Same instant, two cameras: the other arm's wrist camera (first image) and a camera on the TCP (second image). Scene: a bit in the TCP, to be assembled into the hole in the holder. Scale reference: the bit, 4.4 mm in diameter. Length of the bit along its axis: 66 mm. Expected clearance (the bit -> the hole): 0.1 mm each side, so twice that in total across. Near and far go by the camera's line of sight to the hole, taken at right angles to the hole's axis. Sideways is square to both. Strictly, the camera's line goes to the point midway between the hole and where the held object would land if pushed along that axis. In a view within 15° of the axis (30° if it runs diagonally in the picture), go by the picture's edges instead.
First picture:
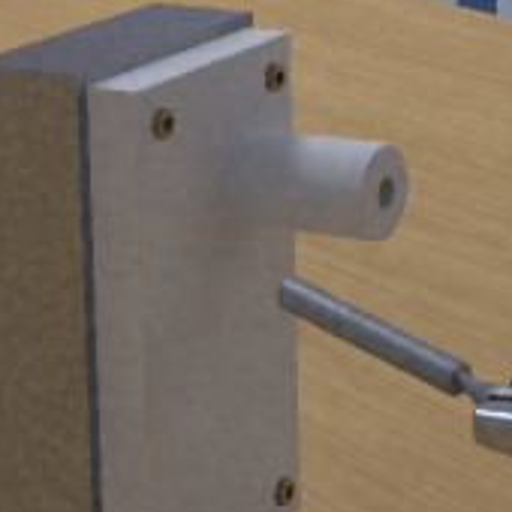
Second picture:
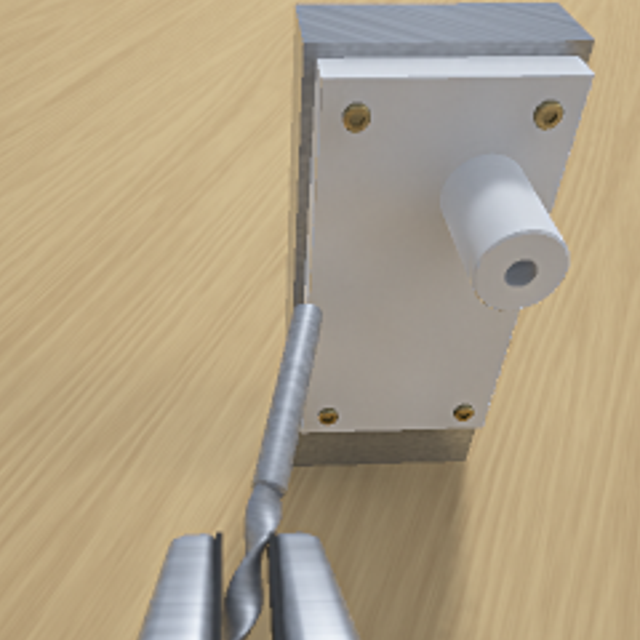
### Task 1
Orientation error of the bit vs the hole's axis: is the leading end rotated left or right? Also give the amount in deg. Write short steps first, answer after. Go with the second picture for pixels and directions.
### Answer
Leading end at x=308, y=311
30 mm back along its center line: x=267, y=495
If it were straight, that would be at x=330, y=473
The difference has a component of 71.5 px left
At about 8.31 px/mm, that's 71.5 / 8.31 = 8.6 mm
Its back end leans asin(8.6 / 30) = 17° that way, so its leading end points right
Answer: 17 degrees right

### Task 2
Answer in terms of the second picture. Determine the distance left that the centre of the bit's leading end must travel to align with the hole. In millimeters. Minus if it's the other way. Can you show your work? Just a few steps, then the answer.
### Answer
Leading end at x=308, y=311, hole at x=521, y=273
Gap along the axis ≈ 1.7 mm
Pushed straight in, it lands at x=307, y=304
Its miss has a component of 213.3 px left
Scale that way ≈ 7.23 px/mm
Offset = 213.3 / 7.23 = 29.5 mm
Answer: -29.5

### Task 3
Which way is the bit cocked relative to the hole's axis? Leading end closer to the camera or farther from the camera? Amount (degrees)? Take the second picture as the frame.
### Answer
5 degrees closer

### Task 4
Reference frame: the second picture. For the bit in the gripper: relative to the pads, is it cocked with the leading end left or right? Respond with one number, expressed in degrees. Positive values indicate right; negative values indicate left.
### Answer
13
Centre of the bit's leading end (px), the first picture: x=286, y=291
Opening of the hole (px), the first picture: x=386, y=193
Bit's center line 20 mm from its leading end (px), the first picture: x=402, y=350
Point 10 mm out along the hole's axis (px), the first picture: x=450, y=201
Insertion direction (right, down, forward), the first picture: [-0.92, -0.05, 0.40]
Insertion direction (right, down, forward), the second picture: [-0.04, -0.72, 0.69]
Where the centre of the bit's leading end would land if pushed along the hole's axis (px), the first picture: x=274, y=289

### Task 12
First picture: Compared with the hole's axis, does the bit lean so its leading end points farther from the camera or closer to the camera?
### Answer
Farther

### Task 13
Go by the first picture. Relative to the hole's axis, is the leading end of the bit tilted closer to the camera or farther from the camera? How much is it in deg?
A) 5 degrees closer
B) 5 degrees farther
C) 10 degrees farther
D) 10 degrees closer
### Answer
C
